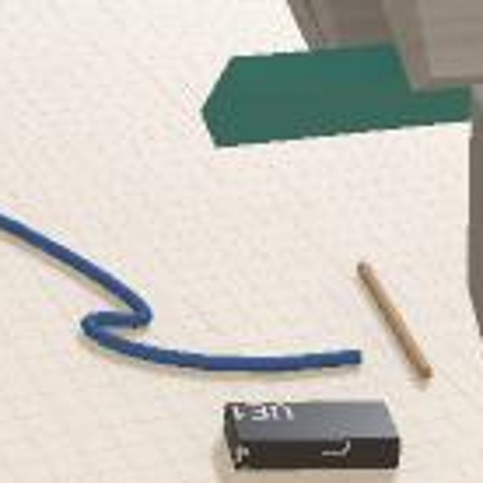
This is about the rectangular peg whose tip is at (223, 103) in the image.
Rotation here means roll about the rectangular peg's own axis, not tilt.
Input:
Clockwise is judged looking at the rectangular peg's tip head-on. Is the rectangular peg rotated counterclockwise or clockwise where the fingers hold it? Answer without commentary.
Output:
Counterclockwise

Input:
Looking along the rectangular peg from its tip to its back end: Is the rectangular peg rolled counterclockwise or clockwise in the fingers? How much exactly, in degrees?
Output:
Counterclockwise, 18.2 degrees

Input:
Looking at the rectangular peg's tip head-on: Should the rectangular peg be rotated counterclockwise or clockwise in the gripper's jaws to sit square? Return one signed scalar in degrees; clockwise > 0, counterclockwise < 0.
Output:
18.2
